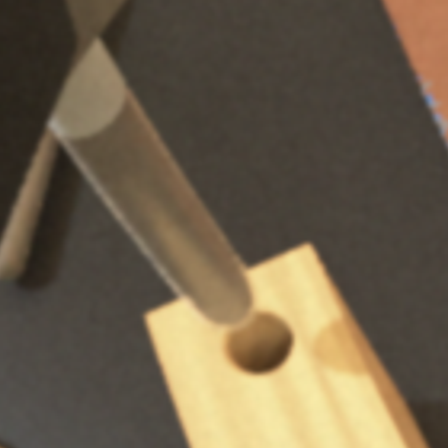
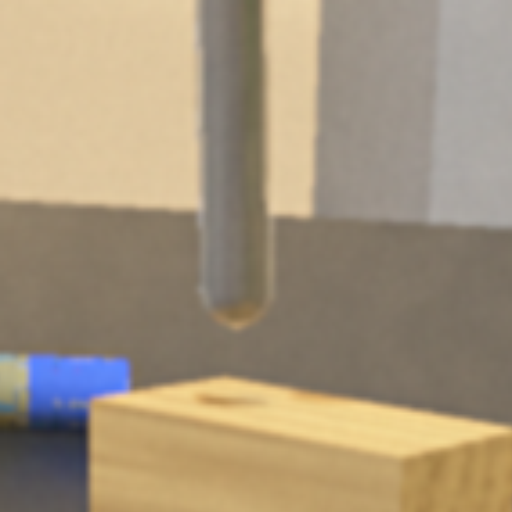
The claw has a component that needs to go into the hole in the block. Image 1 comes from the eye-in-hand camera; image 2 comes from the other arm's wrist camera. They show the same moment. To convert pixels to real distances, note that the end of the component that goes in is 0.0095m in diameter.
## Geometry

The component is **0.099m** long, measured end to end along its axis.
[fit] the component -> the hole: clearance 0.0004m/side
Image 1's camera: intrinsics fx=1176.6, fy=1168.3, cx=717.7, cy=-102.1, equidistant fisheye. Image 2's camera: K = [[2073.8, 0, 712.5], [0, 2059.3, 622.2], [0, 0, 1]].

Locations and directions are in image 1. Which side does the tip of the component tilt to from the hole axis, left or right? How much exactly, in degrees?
2° right
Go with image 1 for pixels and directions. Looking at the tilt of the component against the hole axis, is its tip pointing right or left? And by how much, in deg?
2° right
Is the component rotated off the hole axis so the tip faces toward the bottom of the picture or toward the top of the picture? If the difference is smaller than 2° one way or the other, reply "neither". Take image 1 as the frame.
neither
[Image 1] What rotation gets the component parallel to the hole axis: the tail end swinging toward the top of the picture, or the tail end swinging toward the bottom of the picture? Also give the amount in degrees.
2° down
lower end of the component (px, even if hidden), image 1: (236, 313)
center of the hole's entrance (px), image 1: (259, 340)
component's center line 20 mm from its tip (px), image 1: (182, 240)
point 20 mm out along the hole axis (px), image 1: (213, 279)
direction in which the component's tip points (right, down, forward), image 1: [0.02, 0.72, 0.69]
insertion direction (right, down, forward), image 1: [-0.02, 0.70, 0.71]
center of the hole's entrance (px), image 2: (234, 399)
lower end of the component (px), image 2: (237, 326)
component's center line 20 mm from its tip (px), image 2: (234, 176)
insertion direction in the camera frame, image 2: [-0.09, 0.96, 0.26]
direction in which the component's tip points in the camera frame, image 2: [-0.04, 0.96, 0.26]
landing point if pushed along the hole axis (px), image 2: (235, 399)
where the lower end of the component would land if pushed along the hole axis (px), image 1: (259, 342)
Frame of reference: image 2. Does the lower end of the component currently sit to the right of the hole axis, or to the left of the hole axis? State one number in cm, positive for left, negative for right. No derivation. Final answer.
0.0
